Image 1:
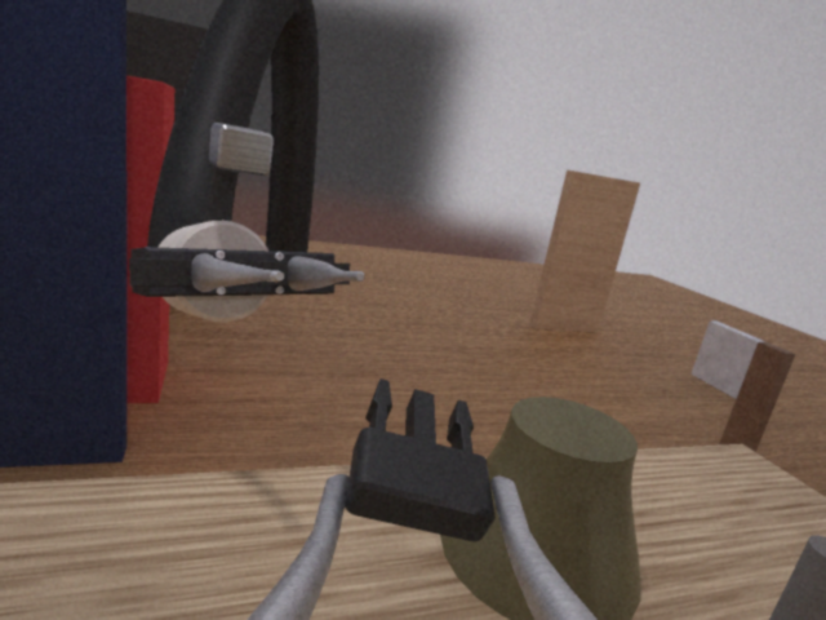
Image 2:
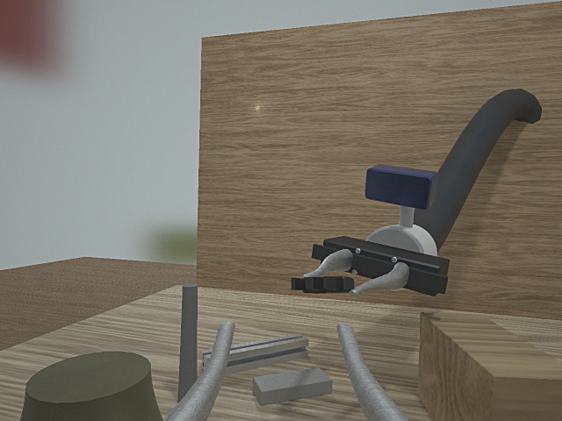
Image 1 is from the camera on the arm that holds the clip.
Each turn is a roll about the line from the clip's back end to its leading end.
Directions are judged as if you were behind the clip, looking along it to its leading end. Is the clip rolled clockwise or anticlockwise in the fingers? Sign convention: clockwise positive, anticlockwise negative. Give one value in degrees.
17
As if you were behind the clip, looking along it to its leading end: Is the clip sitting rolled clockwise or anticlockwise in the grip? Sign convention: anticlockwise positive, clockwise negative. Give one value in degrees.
-17
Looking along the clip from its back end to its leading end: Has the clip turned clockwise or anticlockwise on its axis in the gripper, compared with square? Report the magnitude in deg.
Clockwise, 17 degrees
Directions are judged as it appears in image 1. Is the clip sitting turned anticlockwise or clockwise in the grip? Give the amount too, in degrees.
Clockwise, 17 degrees
